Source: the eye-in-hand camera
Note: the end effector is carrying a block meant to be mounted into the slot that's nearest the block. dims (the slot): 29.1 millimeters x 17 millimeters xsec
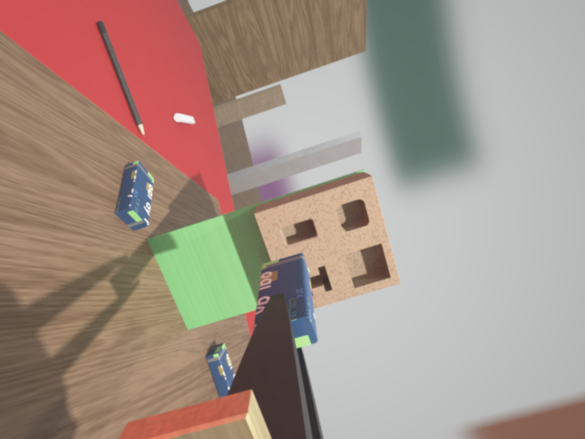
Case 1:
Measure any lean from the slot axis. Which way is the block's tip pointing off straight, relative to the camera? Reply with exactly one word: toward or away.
toward
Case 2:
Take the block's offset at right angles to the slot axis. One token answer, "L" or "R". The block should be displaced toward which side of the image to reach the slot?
R
